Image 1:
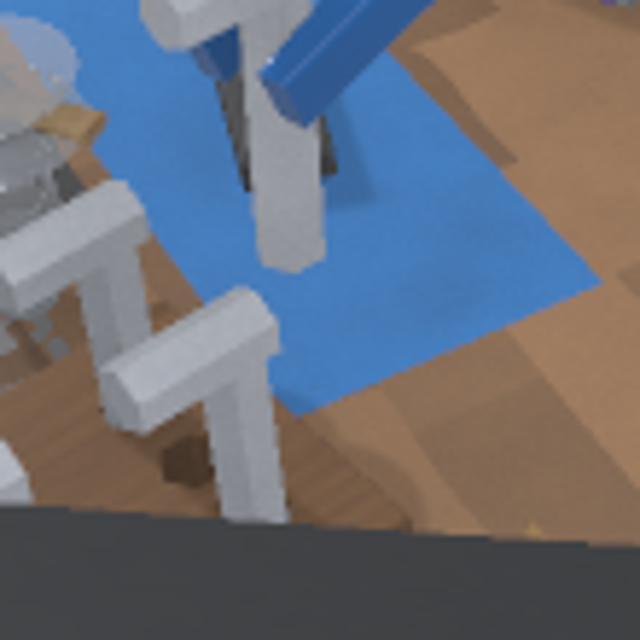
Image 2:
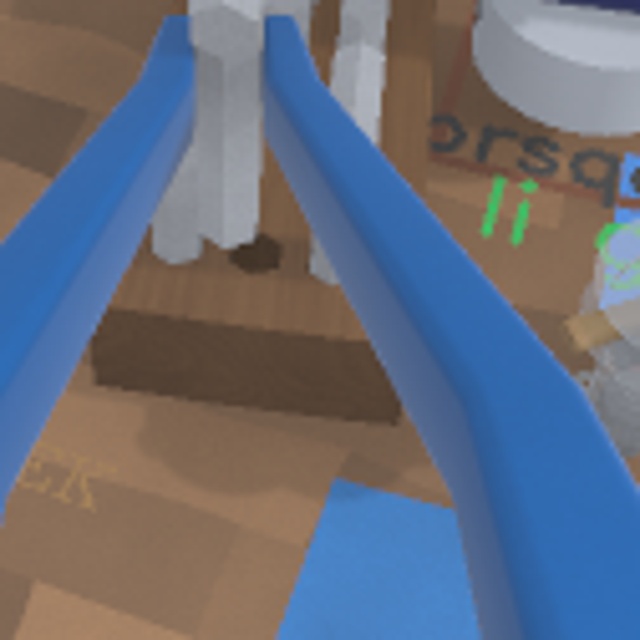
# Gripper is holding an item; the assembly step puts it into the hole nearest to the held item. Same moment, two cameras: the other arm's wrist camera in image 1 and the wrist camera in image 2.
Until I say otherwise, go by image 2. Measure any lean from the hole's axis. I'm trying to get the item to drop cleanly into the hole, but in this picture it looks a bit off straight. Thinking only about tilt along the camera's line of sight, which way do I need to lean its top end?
Away from the camera
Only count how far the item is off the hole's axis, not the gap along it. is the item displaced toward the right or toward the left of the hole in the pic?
toward the left
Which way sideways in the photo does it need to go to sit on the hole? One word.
right
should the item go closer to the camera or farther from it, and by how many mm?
farther from the camera, 17 mm
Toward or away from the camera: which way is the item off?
Toward the camera
